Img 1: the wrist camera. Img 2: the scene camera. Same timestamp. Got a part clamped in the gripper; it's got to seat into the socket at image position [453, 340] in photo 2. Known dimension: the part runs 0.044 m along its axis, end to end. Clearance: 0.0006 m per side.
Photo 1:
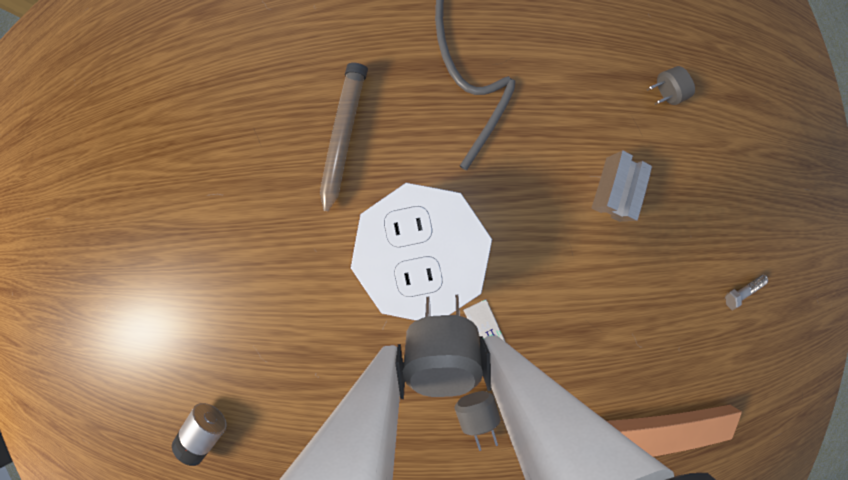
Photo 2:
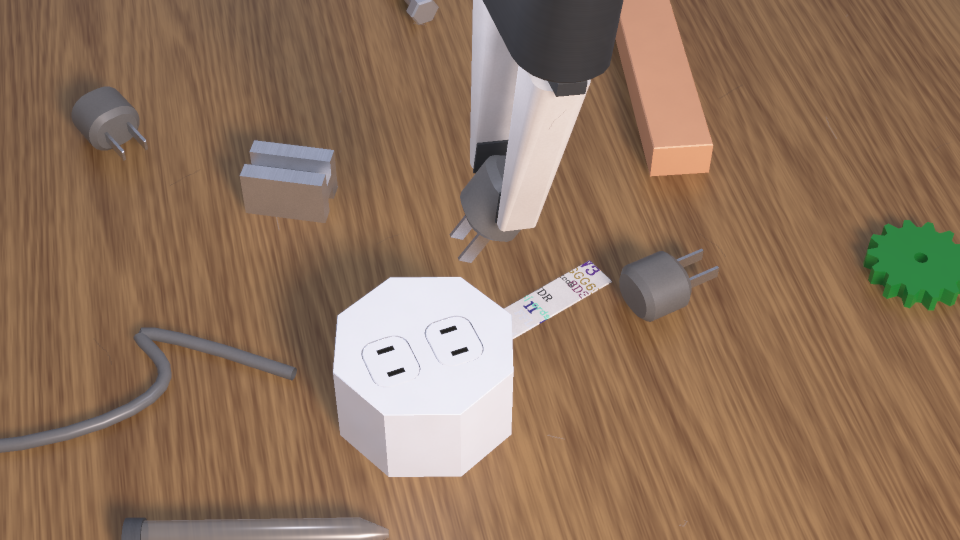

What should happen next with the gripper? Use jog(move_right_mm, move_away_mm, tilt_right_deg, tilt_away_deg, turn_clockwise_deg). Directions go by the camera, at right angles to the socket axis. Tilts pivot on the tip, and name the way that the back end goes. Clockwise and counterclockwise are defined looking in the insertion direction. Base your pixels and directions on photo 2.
jog(-2.9, -13.8, -32, -6, -6)

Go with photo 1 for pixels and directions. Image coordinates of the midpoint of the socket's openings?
(418, 276)

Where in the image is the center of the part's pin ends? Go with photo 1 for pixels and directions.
(442, 300)

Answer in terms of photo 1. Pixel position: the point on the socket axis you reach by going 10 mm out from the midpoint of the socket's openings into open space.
(417, 279)

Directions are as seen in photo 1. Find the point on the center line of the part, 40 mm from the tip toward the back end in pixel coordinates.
(442, 374)

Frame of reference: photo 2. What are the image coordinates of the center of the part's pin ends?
(459, 249)

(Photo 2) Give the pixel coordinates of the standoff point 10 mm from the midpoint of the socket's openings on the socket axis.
(453, 325)

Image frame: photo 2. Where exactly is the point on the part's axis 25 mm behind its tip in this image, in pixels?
(492, 209)

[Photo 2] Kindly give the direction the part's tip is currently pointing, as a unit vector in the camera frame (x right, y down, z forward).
[-0.53, 0.64, 0.56]

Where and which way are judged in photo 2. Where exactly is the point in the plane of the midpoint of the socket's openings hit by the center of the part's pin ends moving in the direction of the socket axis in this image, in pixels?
(460, 315)

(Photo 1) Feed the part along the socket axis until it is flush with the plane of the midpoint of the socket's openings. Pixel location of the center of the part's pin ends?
(441, 286)

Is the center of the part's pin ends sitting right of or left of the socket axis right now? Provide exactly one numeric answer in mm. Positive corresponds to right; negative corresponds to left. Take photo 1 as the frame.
13.0
